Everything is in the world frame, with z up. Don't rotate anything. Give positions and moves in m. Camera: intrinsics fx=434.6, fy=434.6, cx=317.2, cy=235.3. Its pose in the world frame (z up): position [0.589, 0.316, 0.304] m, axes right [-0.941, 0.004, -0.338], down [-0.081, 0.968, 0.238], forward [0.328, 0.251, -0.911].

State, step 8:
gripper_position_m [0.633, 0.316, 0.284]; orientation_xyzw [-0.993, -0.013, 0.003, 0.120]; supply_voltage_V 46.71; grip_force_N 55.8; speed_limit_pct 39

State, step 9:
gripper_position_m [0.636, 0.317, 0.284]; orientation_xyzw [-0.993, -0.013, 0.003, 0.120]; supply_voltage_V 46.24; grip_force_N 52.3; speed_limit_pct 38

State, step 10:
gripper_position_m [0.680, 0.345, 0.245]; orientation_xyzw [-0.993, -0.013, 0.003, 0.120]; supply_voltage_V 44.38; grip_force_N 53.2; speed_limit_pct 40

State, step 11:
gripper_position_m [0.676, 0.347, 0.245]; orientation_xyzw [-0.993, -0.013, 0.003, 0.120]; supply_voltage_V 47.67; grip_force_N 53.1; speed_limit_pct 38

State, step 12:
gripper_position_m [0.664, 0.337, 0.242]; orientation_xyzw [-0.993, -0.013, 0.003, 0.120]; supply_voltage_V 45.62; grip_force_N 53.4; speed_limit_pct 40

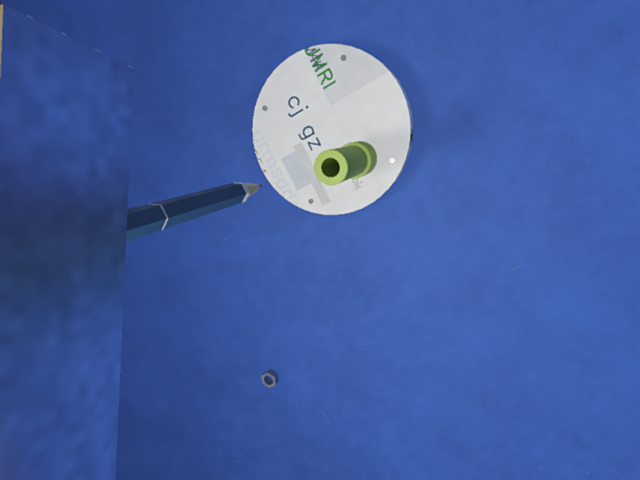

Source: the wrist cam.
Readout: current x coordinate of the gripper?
0.664
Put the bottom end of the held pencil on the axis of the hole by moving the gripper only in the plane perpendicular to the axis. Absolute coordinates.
[0.663, 0.338, 0.242]
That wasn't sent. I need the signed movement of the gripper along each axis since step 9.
[0.028, 0.020, -0.042]
